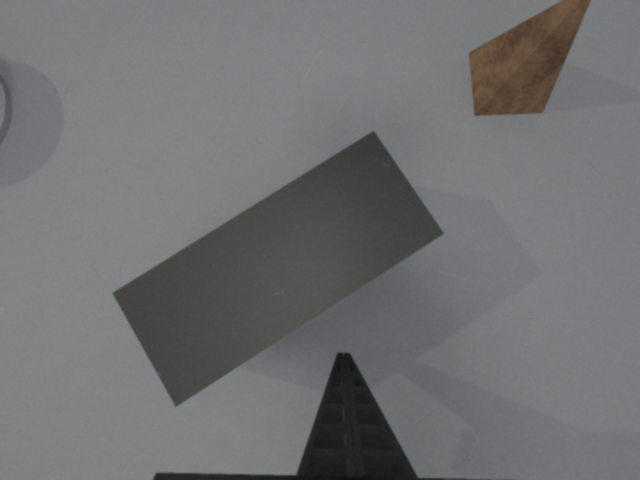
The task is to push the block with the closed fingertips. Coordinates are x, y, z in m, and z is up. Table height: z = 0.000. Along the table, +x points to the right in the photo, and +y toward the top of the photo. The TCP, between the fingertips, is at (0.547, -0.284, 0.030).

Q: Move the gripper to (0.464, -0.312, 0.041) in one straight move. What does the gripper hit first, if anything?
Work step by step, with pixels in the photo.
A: Path of the gripper's tip: (343, 358) to (170, 426)
Height above the table: 0.030 m to 0.041 m
Nothing is in the way.
Answer: Nothing
